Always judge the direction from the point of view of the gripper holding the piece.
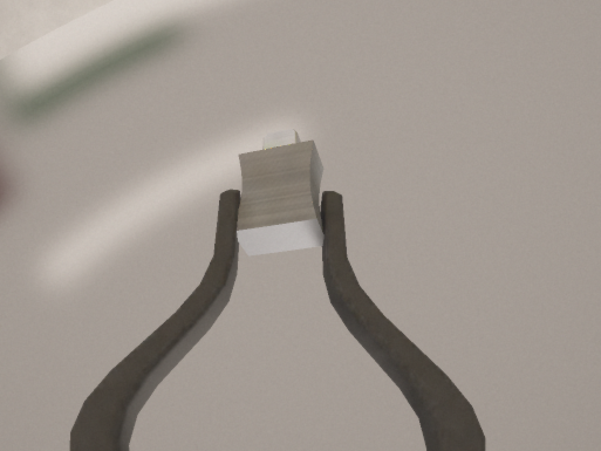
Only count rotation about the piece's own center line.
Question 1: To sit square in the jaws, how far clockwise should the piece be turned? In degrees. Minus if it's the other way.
17

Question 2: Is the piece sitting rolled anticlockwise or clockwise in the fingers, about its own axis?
Anticlockwise
